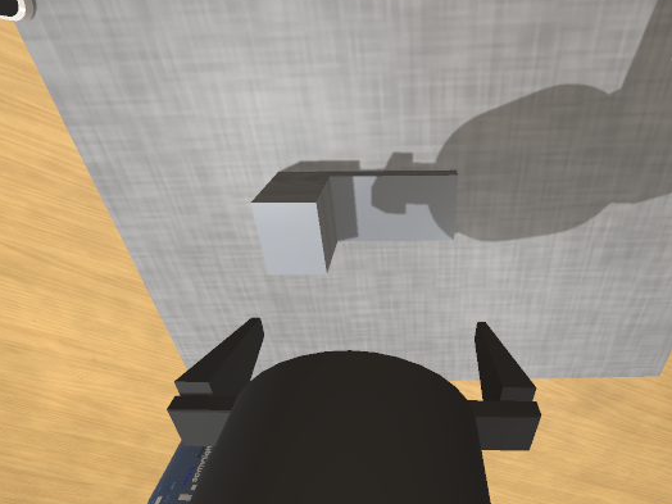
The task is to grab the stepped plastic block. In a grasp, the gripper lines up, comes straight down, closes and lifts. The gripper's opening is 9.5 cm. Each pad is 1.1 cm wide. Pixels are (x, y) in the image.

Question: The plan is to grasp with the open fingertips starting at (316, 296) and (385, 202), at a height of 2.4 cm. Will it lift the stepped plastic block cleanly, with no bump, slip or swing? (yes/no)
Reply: no
